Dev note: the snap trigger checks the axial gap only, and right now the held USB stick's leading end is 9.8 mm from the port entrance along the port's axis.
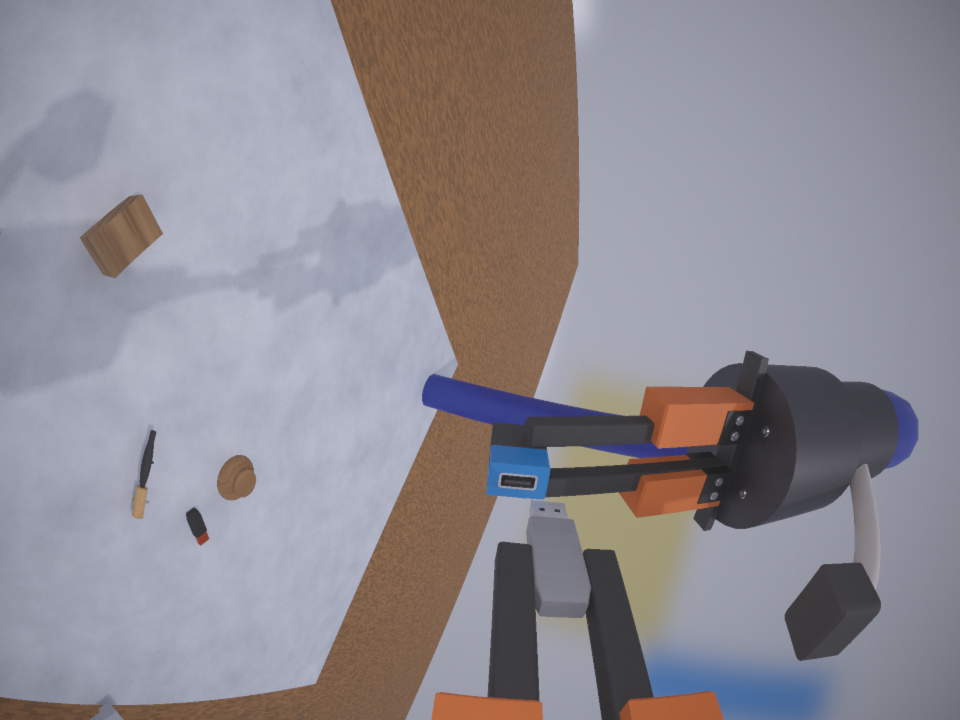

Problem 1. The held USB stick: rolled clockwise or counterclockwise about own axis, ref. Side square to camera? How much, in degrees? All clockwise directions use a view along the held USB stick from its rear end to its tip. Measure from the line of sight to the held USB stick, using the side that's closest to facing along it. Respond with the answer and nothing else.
18.5° clockwise

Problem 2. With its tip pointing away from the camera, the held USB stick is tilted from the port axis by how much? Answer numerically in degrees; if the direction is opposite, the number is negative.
3.9

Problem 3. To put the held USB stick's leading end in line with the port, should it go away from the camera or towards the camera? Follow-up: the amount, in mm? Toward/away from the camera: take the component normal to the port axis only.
5.2 mm towards

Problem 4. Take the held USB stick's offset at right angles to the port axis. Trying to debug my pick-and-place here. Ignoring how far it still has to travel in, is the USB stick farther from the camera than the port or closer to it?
Farther
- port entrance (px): [517, 481]
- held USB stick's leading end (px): [546, 506]
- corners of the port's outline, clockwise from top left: [501, 474], [535, 477], [533, 488], [500, 485]
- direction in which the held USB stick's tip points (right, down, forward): [0.05, -0.24, 0.97]
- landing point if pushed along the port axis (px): [544, 490]
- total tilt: 4.1°
